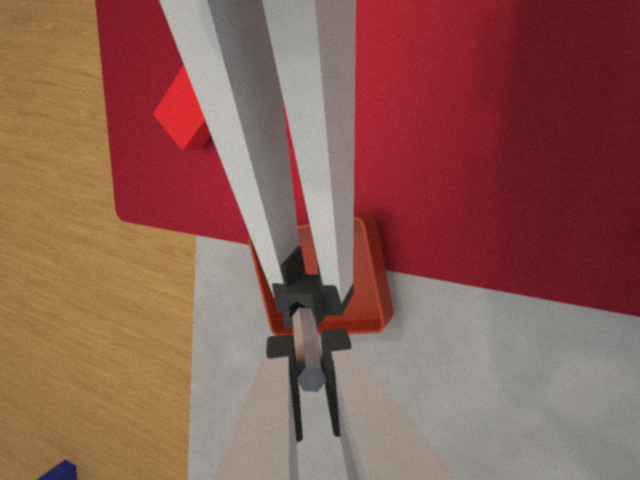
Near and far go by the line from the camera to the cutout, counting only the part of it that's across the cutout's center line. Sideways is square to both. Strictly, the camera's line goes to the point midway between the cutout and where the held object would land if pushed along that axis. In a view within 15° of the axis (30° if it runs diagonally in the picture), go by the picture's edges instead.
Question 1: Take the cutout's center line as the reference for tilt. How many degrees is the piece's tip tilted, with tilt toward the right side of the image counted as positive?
-16.8°
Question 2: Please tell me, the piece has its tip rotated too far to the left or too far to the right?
Too far to the left.
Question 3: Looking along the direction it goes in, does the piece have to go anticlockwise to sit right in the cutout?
No
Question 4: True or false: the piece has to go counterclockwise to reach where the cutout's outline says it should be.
False.
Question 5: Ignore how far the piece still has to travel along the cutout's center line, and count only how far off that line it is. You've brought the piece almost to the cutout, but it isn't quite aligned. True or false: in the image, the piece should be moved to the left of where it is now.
True
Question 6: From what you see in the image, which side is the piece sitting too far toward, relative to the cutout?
The right
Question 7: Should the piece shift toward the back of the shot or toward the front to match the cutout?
Toward the back
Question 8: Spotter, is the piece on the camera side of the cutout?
Yes
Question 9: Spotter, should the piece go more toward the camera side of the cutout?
No
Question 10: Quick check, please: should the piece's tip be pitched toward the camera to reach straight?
Yes
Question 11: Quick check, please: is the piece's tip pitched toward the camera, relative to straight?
No
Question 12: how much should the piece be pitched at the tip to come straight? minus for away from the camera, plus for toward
+18.4°
